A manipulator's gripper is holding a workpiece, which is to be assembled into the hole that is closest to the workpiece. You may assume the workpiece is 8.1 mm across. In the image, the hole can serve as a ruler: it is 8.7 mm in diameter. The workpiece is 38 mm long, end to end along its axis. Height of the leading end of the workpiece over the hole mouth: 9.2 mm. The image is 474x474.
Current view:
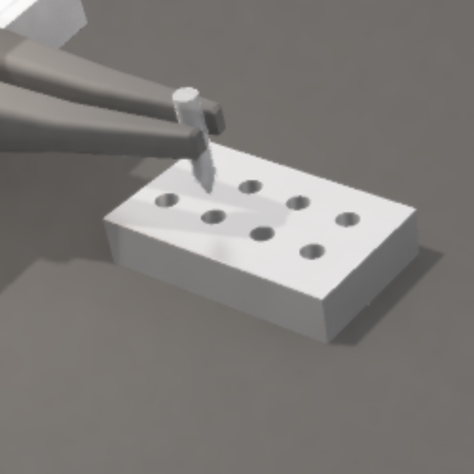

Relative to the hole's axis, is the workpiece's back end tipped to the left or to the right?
Left
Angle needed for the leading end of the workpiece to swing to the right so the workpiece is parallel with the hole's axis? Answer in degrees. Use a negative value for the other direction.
-3
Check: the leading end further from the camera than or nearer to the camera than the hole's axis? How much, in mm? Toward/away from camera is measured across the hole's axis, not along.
Nearer, 0.1 mm
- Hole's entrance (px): [213, 216]
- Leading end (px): [209, 193]
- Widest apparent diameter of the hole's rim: 26 px
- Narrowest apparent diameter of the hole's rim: 14 px
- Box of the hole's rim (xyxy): [201, 209, 226, 224]
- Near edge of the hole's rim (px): [215, 224]
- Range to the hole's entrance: 45.6 cm
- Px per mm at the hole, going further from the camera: 1.7
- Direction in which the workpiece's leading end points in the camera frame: [0.07, 0.69, 0.72]
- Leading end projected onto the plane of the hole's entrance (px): [214, 216]
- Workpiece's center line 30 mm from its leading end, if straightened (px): [194, 113]
